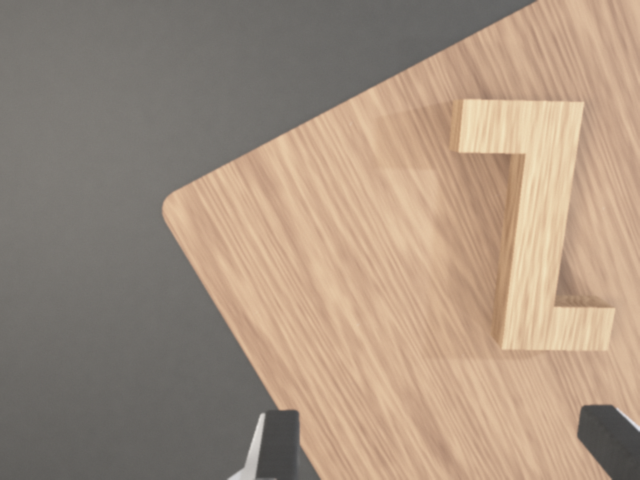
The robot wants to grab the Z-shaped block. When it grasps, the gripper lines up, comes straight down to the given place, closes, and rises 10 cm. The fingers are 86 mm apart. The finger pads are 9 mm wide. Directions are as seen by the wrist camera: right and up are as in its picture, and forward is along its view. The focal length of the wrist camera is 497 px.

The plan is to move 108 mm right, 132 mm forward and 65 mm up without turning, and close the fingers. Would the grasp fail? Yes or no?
No

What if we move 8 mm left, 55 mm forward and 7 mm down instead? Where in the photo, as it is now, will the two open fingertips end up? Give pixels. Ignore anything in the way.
[285, 392] and [490, 389]
